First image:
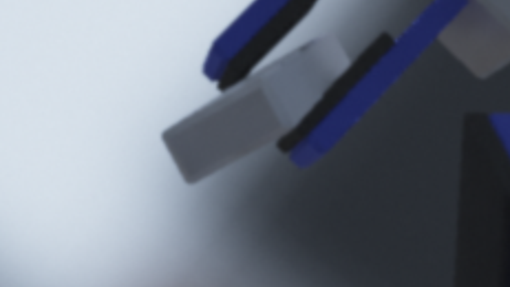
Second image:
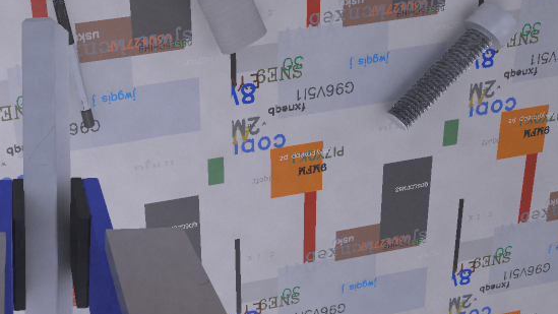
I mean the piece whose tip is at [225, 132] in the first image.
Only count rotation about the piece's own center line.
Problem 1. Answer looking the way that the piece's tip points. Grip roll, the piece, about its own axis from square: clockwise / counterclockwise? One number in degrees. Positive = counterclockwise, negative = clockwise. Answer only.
17
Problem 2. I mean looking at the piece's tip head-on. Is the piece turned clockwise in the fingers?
Yes
